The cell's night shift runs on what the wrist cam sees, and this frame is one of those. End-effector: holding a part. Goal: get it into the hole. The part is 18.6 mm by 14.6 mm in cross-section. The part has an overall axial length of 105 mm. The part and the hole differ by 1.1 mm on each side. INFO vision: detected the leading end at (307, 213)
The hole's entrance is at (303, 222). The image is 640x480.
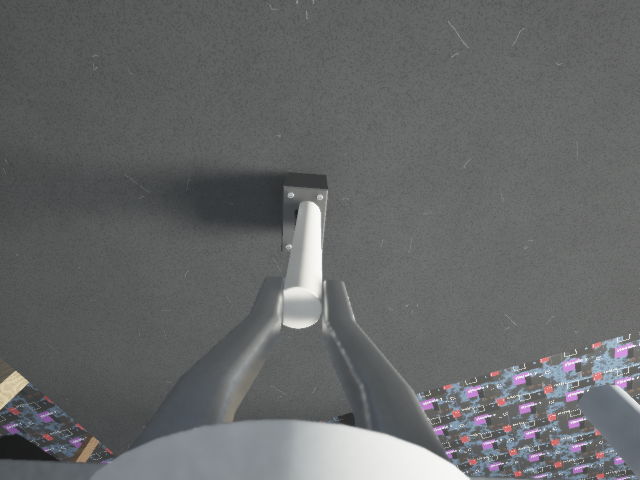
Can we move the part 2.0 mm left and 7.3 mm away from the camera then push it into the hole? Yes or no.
Yes. It's already straight, so go ahead.
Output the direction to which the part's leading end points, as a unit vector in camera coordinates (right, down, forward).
[-0.01, -0.41, 0.91]
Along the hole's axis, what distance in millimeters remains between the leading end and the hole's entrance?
2.1 mm
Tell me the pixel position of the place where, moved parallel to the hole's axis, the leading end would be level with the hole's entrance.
(307, 212)
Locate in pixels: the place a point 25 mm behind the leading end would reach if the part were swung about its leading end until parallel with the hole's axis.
(305, 227)
